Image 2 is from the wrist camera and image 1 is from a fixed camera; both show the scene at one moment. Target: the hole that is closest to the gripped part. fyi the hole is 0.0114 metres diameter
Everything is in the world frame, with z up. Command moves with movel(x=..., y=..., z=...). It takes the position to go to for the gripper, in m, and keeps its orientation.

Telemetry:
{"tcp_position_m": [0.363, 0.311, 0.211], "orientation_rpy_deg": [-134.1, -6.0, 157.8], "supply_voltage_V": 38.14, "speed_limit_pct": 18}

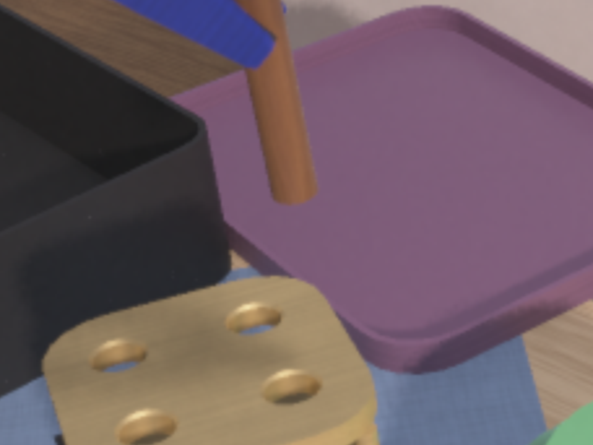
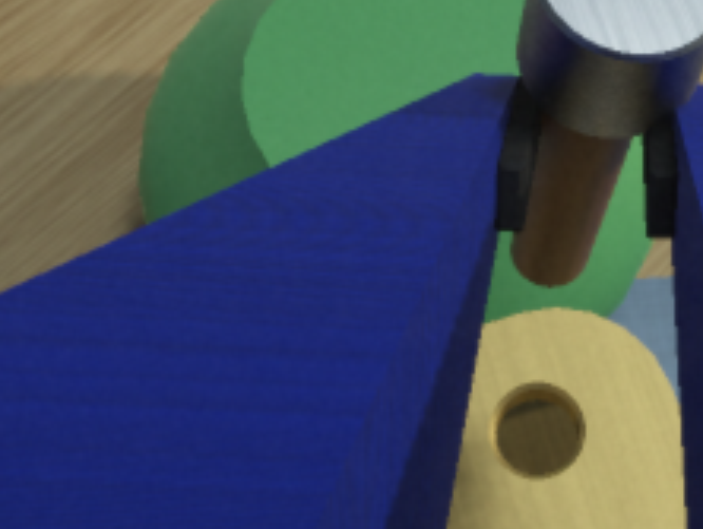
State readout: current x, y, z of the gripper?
[0.363, 0.311, 0.211]
